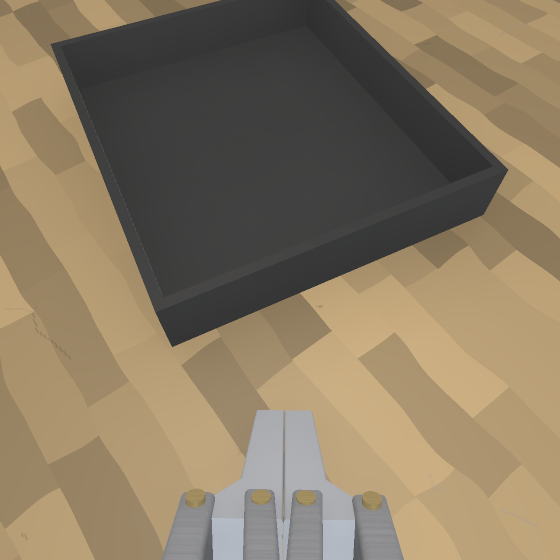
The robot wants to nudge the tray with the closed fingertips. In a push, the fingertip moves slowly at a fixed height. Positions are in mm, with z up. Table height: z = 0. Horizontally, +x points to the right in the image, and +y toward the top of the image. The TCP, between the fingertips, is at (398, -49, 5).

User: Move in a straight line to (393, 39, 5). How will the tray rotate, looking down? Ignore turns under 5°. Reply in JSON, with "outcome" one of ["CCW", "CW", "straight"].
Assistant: {"outcome": "straight"}

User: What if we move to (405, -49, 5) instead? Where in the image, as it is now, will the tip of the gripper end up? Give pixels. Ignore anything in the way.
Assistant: (307, 426)
